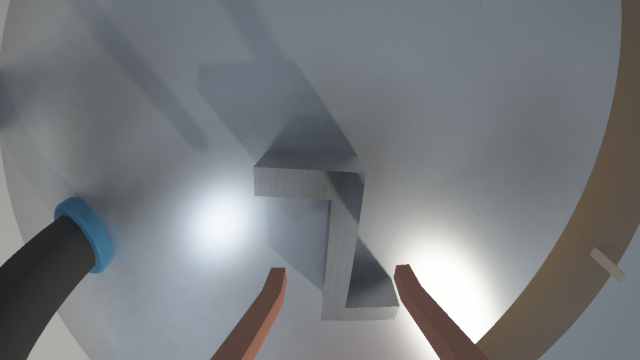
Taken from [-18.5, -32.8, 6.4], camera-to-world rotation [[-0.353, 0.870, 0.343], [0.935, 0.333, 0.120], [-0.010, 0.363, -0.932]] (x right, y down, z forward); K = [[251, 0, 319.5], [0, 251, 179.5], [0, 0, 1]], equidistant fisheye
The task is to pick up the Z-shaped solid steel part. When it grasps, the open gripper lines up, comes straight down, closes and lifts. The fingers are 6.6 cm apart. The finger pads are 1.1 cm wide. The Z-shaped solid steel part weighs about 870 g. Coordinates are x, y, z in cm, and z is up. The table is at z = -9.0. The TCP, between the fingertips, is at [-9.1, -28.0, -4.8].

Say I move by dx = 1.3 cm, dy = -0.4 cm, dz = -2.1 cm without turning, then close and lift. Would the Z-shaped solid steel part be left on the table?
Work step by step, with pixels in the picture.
Open fingertips: [279, 264] and [374, 263]
Their height above the table: 2.0 cm
Way in: clear.
The fingers overlap it by 1.2 cm from their tips.
Width at the pads: 1.7 cm
Once gripped, the pads press on it about 5° from head-on.
Weight: about 870 g
Center of mass: [338, 248], 1.2 cm horizontally from the middle of where it's gripped
The pads can hold that.
Answer: No

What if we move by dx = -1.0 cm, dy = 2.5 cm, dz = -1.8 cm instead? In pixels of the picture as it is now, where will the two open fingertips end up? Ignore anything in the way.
[331, 255] and [425, 250]

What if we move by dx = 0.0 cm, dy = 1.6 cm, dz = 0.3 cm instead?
[310, 285] and [416, 279]
